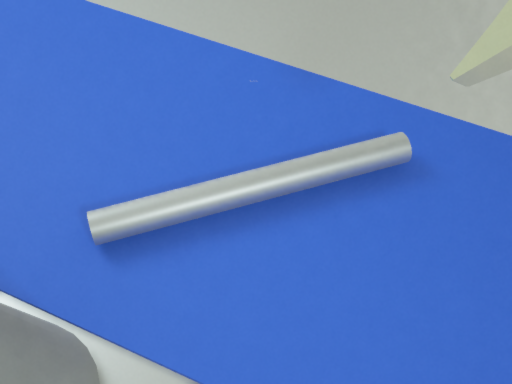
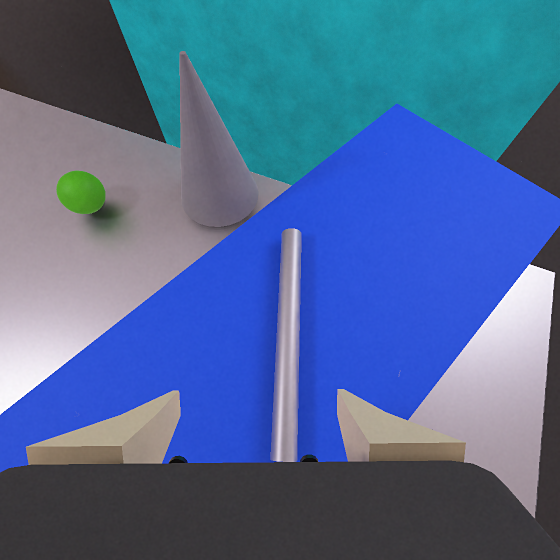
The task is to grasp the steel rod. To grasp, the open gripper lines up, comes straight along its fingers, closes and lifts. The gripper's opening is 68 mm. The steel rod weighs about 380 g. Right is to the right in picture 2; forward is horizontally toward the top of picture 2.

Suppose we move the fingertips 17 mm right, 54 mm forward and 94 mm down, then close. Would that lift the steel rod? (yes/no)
no

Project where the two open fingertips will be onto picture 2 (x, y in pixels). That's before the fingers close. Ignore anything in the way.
[246, 336] and [334, 335]
